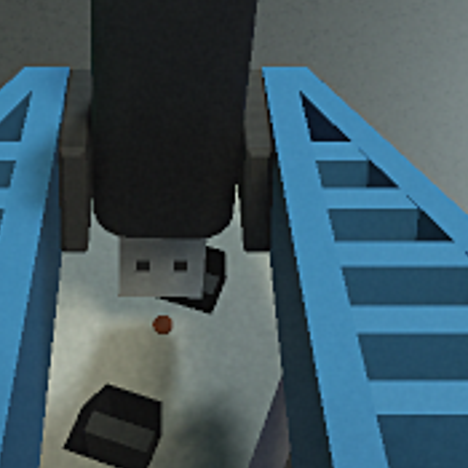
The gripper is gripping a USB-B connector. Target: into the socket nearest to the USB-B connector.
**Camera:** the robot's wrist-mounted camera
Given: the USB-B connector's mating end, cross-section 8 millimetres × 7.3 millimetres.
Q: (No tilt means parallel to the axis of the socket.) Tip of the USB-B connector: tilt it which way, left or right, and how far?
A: 4.9° to the right

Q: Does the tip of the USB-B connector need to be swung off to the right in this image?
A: Yes.

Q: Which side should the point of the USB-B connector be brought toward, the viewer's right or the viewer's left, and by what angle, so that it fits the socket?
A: The viewer's right, 4.9°

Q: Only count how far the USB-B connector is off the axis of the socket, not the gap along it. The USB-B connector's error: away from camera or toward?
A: Toward the camera.

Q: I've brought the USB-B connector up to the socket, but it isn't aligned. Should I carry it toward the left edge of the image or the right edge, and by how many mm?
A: The right edge, 3 mm

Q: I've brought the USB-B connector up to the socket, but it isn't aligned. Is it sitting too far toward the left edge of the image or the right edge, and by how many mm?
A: The left edge, 3 mm

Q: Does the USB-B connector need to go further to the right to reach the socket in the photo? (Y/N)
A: Y

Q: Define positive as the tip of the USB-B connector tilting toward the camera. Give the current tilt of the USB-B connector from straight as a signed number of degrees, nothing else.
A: -2.1

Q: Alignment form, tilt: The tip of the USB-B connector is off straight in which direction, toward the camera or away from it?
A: The tip is off straight by 2.1° away from the camera.

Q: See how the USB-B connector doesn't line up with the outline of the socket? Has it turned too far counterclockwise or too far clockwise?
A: counterclockwise

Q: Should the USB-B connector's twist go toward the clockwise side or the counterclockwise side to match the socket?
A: clockwise

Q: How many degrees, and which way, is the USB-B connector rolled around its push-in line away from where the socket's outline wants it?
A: 21.4° counterclockwise.
